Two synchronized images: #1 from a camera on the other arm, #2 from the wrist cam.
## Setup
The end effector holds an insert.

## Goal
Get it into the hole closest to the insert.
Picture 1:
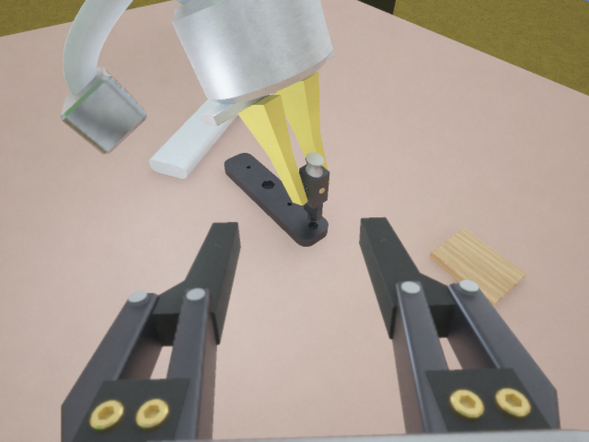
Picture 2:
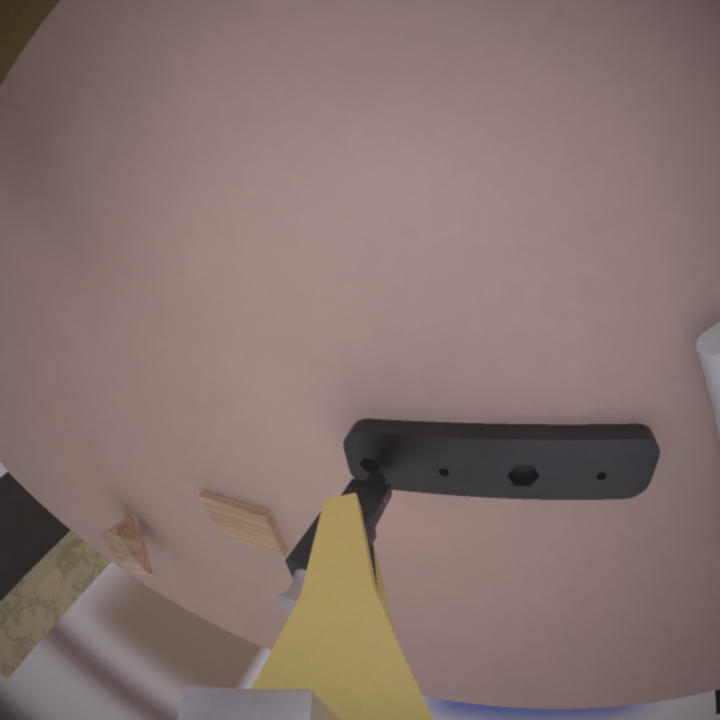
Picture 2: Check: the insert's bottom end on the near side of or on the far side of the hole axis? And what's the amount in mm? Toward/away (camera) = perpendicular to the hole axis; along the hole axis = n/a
Far side, 0.4 mm

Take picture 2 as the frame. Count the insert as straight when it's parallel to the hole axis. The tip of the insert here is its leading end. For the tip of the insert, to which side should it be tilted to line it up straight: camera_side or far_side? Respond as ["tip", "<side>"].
["tip", "camera_side"]

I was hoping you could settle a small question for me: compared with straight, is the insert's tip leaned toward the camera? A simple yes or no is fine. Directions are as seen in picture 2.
No

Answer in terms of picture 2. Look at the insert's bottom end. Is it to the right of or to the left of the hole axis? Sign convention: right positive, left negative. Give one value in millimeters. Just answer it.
4.6

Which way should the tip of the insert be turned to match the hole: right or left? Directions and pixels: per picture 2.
Left
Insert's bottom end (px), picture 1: (312, 217)
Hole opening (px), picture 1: (313, 225)
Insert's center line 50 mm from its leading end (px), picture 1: (314, 171)
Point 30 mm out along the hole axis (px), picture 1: (315, 197)
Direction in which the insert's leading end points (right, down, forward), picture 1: [0.02, 0.60, 0.80]
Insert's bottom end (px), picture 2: (377, 477)
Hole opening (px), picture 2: (369, 465)
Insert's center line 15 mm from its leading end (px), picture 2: (361, 503)
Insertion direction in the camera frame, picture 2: [0.34, -0.44, 0.83]
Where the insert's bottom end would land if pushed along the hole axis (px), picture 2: (380, 471)
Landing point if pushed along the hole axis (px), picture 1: (312, 221)
